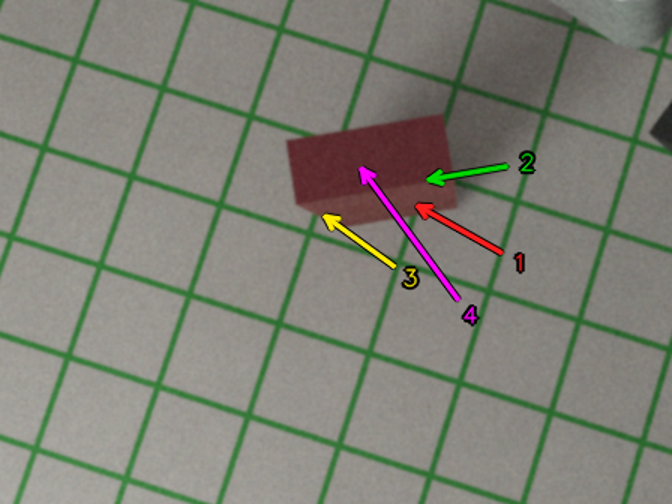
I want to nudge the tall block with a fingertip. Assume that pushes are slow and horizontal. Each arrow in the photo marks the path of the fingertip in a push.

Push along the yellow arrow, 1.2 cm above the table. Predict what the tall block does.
It slides, and turns clockwise by about 25° (seen from above).
